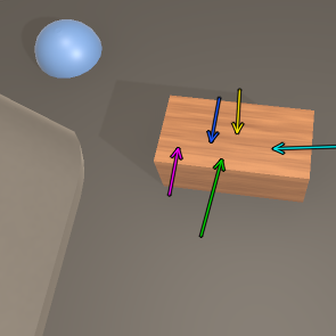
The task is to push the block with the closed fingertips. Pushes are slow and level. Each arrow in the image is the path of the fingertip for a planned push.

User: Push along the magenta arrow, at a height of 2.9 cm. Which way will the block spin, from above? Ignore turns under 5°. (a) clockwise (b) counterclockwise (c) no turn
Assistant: a

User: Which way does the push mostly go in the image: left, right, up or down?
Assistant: up

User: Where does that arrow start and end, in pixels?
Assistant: From (169, 194) to (178, 148)
